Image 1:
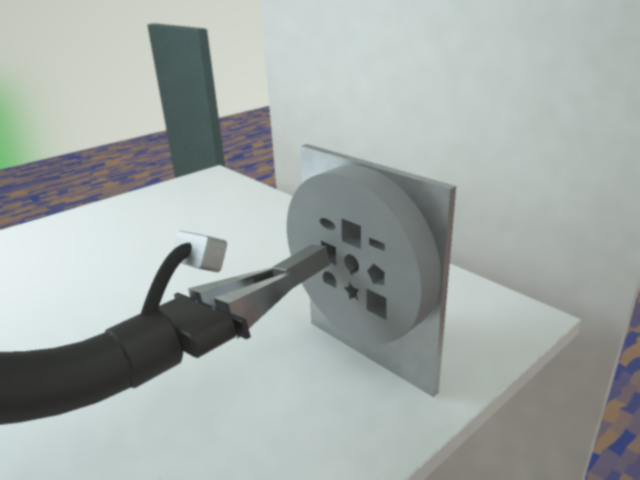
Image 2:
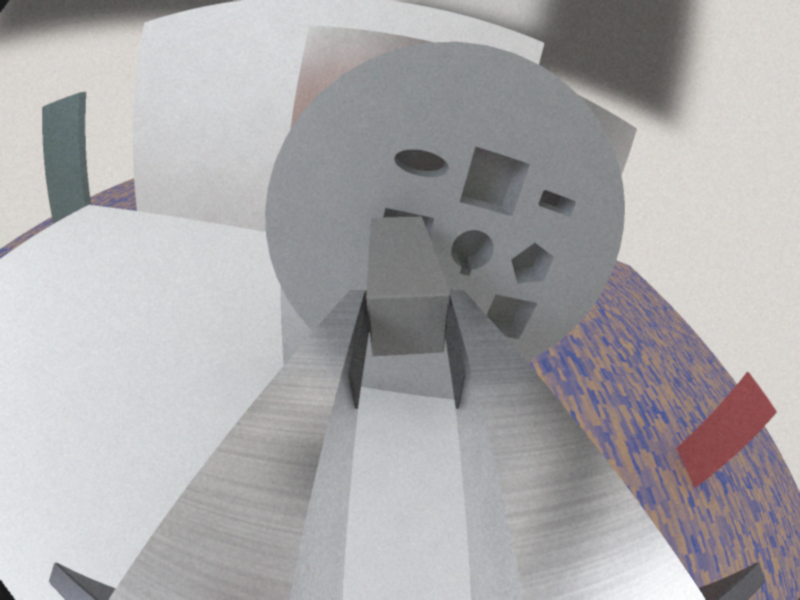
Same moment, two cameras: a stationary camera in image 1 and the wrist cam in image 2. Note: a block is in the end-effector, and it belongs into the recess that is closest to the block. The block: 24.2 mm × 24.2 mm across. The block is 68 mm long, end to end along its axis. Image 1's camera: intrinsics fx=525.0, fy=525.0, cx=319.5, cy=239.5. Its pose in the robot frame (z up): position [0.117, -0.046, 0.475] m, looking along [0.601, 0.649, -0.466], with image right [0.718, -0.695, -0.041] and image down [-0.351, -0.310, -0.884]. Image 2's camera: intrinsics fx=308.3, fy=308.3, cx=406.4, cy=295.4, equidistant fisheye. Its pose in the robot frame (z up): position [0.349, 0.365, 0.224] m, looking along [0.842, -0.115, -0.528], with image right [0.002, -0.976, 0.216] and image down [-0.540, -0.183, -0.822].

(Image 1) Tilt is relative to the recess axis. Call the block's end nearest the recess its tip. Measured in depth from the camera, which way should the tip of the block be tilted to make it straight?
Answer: Toward the camera
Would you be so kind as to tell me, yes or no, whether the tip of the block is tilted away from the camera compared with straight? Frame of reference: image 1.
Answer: Yes
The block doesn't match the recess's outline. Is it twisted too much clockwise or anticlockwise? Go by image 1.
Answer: anticlockwise
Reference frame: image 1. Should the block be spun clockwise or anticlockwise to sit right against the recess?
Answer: clockwise
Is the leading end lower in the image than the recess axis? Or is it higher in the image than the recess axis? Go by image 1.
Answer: Higher
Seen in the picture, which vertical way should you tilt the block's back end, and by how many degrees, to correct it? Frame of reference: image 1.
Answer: Up, 3°
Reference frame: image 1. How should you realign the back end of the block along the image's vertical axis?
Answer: Tilt it up
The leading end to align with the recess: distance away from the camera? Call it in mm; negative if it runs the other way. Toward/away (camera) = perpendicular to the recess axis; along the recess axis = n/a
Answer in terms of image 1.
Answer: -3
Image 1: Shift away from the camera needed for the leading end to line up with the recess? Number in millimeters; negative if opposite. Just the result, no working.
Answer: -3
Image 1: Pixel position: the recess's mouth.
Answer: [328, 253]
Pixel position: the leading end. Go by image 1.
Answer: [320, 254]
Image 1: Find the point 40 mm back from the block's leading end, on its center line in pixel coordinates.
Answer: [298, 268]
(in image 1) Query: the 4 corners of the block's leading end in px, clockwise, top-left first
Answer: [312, 244], [326, 246], [329, 264], [316, 262]
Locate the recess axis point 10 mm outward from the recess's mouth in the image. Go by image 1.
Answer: [322, 256]
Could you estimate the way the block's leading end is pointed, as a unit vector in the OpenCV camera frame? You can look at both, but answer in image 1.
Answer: [0.66, -0.38, 0.65]
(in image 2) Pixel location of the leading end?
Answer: [396, 239]
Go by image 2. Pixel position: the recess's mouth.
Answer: [404, 235]
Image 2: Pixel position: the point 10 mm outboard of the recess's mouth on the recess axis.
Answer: [404, 242]
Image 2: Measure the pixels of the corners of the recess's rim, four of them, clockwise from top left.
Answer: [385, 207], [434, 218], [422, 261], [376, 252]
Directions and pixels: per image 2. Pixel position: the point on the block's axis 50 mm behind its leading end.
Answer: [404, 295]
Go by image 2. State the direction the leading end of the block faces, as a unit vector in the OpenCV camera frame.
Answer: [-0.08, -0.55, 0.83]
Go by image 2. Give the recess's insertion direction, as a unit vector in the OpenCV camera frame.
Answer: [0.00, -0.54, 0.84]
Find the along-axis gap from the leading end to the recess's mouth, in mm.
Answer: 9 mm
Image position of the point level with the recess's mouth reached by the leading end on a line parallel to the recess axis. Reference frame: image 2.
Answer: [397, 233]
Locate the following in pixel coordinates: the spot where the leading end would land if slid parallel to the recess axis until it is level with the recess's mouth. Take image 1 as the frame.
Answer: [326, 251]
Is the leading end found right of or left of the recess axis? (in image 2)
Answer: Left
